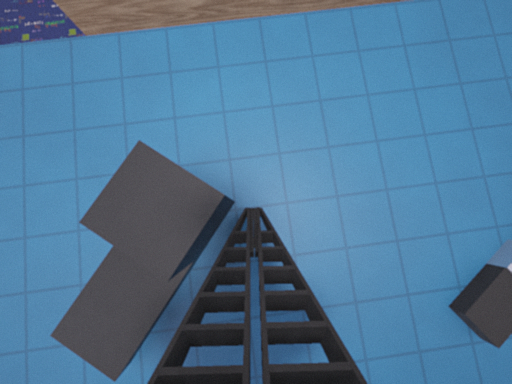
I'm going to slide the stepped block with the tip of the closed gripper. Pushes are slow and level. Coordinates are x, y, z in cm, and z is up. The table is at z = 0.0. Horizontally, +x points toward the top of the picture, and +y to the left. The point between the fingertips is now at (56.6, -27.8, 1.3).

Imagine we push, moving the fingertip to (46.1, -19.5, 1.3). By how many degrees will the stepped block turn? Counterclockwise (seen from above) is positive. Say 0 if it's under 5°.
0

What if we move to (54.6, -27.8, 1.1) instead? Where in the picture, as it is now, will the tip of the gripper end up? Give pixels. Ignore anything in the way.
(253, 239)

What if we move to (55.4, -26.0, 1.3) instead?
(227, 228)
